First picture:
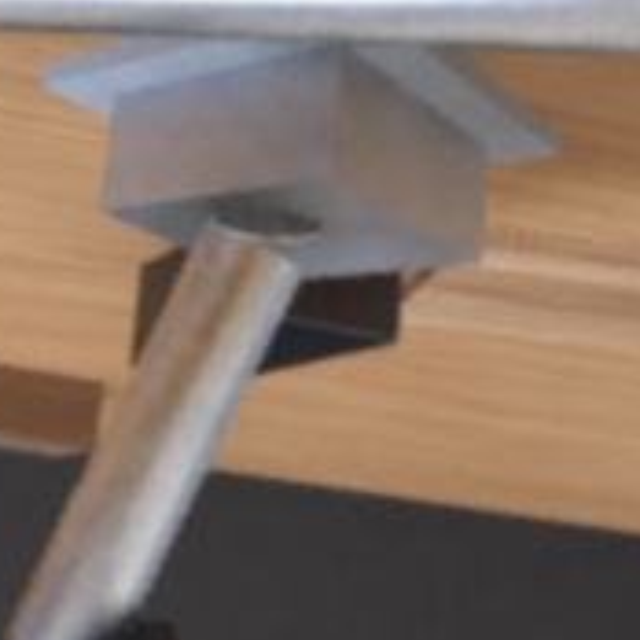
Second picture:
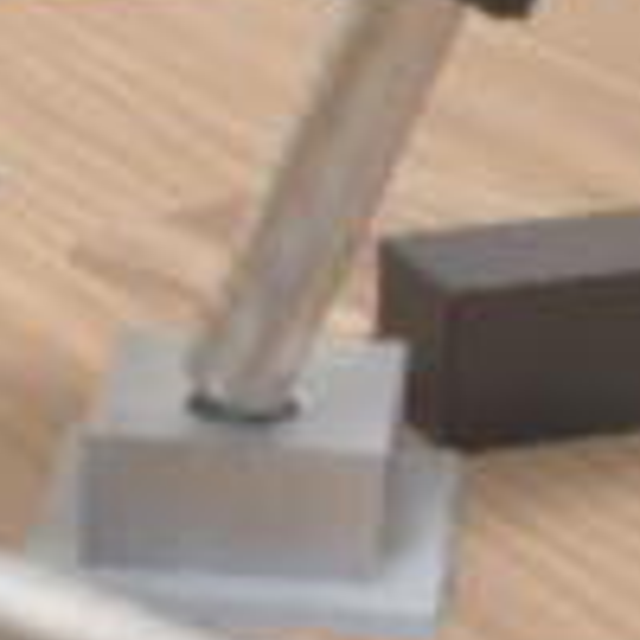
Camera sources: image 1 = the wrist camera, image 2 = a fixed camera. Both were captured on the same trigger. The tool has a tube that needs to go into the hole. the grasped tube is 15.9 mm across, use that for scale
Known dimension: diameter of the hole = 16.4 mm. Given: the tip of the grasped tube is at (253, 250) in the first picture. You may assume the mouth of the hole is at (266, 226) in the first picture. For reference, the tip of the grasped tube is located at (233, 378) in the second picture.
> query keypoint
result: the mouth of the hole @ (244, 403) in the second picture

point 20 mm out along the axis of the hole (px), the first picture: (254, 355)
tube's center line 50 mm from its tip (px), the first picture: (103, 556)
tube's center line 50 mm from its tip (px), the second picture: (372, 73)
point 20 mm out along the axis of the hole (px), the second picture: (249, 266)
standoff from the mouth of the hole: 0.0052 m
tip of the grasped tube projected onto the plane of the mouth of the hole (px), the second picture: (232, 413)
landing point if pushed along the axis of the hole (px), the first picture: (256, 216)

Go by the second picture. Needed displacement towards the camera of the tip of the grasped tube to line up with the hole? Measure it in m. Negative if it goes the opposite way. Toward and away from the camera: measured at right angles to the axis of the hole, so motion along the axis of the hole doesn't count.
-0.0043

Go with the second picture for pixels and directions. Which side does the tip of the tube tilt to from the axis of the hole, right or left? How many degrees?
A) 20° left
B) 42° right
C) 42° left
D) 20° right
A

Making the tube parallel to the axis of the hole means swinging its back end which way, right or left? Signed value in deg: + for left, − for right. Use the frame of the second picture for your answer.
20

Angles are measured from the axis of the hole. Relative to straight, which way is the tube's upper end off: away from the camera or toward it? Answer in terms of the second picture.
Its upper end is off toward the camera.

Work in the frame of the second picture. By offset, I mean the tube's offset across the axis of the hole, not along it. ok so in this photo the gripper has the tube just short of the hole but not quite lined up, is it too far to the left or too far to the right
too far to the left

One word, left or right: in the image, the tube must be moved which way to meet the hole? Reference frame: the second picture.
right
